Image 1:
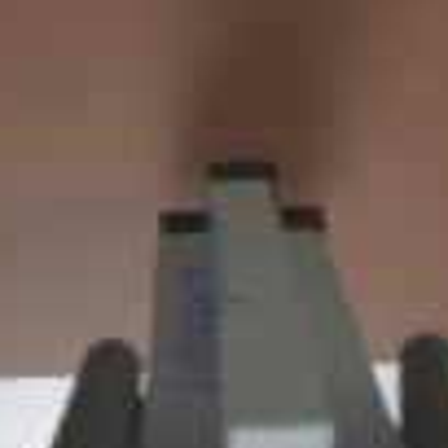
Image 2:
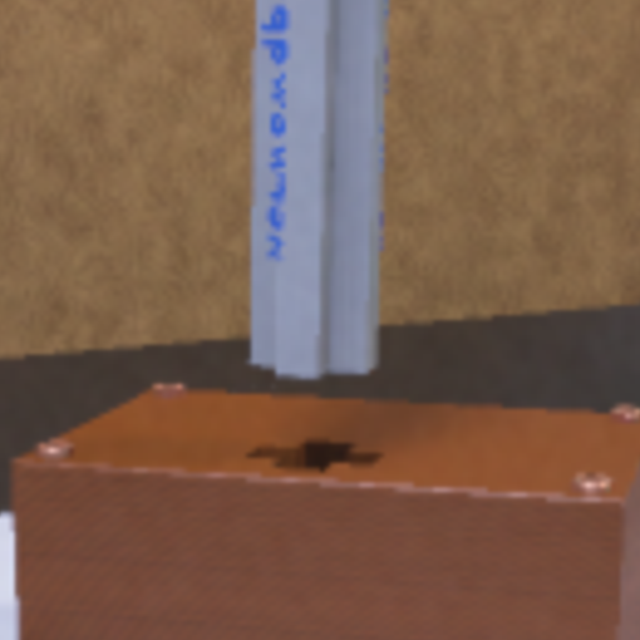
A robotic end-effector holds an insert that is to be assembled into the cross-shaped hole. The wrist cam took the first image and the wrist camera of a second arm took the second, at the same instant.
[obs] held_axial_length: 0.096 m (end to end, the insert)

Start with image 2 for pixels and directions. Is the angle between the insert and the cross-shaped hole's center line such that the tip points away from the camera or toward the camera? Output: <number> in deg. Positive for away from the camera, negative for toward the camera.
0
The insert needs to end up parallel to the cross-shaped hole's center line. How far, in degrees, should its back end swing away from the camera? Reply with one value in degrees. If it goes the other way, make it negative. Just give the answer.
0
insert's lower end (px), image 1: (240, 260)
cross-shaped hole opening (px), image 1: (243, 243)
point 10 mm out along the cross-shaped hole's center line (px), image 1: (244, 259)
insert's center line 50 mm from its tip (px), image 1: (256, 376)
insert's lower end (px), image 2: (313, 367)
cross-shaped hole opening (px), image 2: (314, 455)
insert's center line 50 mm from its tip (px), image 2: (320, 59)
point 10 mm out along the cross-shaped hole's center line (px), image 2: (314, 396)
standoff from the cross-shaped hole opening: 14.7 mm
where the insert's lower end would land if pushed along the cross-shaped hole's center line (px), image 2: (313, 454)
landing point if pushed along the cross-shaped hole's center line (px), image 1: (239, 236)
